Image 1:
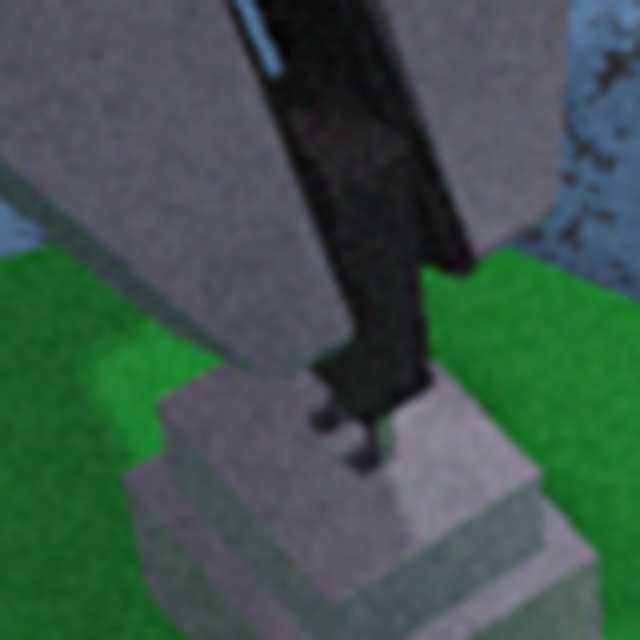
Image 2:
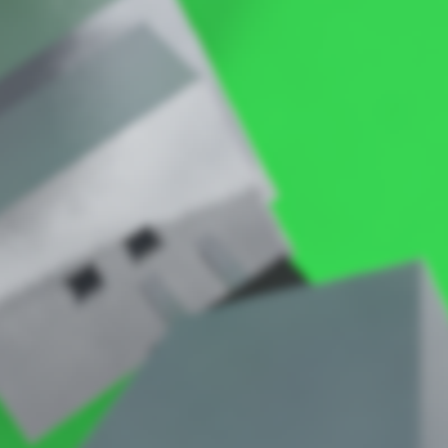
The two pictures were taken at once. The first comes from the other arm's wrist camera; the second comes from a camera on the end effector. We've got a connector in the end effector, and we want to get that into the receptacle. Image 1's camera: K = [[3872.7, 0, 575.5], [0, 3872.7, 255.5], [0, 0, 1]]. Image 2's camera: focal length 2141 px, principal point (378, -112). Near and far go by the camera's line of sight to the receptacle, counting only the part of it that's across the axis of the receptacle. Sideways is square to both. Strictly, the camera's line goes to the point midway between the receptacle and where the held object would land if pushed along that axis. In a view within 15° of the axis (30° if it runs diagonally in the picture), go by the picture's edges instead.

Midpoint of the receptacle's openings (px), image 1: (345, 437)
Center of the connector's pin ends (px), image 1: (365, 436)
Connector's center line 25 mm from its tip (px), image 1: (323, 130)
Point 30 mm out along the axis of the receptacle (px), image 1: (291, 69)
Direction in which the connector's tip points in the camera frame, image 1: [0.04, 0.63, 0.78]
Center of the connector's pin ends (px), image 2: (177, 263)
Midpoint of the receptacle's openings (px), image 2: (115, 263)
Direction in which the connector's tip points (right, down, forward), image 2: [-0.50, -0.36, 0.79]
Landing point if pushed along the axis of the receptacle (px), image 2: (155, 237)
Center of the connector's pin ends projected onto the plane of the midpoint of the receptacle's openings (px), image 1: (370, 466)
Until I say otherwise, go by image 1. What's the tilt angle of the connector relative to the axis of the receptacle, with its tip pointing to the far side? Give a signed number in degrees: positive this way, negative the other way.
0.0
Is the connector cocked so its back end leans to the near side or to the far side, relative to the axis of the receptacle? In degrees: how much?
0.0°
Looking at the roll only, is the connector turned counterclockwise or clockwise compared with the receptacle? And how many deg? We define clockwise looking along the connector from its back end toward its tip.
0.0°
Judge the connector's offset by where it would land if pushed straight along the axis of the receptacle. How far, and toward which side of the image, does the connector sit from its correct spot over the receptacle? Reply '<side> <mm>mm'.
right 1.1mm
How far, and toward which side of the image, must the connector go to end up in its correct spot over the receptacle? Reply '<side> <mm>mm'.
left 1.1mm
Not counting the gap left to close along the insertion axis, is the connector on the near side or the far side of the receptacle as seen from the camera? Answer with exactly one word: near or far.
near
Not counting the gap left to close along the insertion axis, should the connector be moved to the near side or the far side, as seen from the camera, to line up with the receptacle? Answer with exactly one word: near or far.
far
